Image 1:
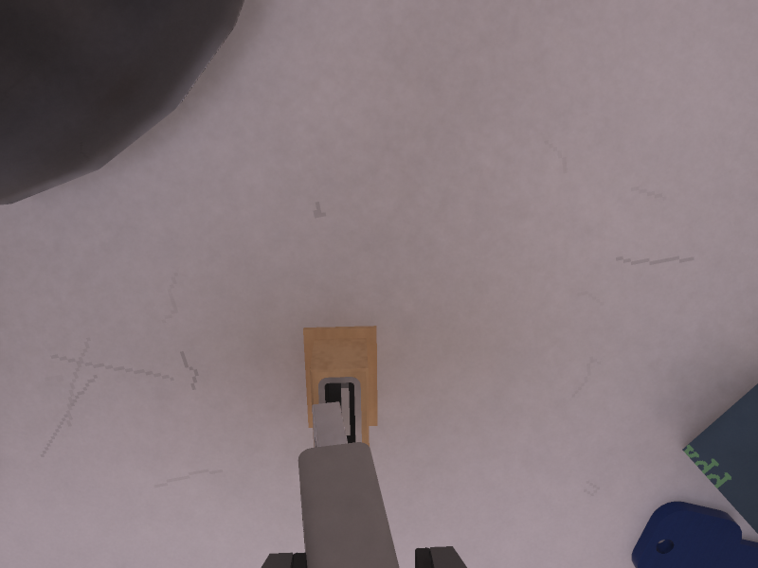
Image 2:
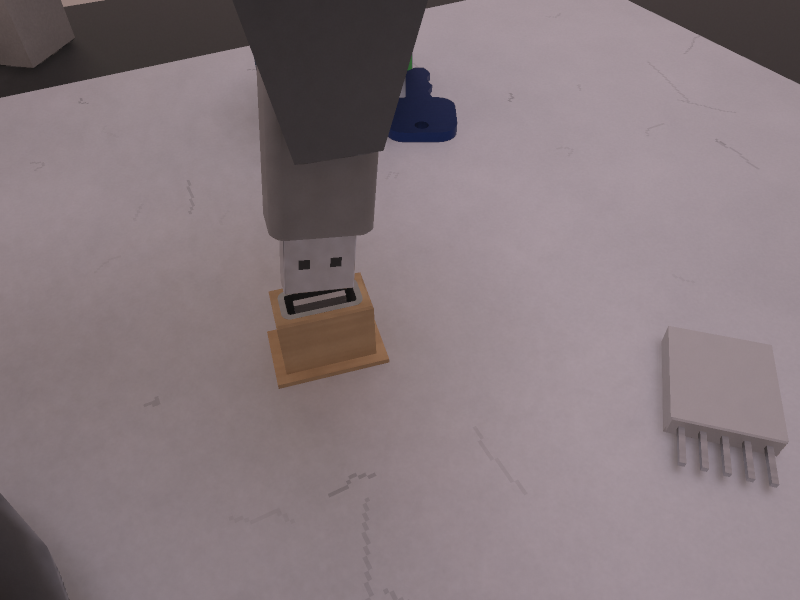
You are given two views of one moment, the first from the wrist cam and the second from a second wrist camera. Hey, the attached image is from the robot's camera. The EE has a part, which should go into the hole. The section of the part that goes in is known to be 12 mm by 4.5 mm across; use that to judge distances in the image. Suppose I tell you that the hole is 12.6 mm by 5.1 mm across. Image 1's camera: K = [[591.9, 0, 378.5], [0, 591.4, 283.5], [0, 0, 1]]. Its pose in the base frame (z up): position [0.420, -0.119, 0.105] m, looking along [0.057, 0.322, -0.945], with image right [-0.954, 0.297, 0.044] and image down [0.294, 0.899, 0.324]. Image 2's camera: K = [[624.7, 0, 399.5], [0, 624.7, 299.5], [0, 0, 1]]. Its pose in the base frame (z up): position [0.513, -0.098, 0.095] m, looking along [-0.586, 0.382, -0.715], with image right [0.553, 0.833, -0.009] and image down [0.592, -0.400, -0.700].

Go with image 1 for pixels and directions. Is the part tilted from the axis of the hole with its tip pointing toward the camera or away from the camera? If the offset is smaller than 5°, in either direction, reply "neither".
Toward
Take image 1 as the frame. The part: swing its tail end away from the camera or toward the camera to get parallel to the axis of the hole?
Toward
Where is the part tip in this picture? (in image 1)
(326, 431)
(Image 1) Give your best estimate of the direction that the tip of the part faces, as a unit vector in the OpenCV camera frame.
[-0.18, -0.45, 0.88]
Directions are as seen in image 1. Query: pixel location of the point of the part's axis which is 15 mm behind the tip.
(337, 500)
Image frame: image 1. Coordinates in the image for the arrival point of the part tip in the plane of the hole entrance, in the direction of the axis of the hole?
(328, 413)
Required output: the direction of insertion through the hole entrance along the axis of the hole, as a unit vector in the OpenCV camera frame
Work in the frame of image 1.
[-0.04, -0.32, 0.94]
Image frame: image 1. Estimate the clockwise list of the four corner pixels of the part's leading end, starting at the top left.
(311, 403), (339, 400), (341, 456), (314, 460)
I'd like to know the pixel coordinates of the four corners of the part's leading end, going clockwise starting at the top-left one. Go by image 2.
(280, 280), (348, 274), (354, 288), (284, 295)
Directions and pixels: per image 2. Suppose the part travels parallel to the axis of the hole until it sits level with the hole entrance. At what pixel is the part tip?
(320, 306)
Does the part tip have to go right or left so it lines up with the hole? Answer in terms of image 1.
Right
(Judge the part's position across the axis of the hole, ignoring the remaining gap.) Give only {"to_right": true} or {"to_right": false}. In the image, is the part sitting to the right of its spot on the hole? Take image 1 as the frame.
{"to_right": false}
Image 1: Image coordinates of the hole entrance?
(340, 414)
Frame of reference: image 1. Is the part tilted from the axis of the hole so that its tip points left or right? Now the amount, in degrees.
9° left
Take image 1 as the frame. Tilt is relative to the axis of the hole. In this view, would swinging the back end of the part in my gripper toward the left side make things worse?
No
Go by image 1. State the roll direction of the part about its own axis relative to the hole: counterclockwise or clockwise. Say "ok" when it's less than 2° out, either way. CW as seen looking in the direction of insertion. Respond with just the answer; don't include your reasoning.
ok
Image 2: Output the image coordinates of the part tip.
(317, 284)
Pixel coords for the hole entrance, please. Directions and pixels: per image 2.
(320, 298)
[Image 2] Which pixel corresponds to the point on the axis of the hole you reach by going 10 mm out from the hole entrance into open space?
(314, 256)
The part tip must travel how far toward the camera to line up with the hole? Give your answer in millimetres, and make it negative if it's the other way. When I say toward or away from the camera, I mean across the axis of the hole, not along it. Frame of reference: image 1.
0
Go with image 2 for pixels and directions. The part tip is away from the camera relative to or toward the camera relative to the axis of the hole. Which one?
Toward
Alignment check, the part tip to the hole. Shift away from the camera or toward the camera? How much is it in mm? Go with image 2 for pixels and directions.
2 mm away
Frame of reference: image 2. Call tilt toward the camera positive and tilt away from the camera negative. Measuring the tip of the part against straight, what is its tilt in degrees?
+9°
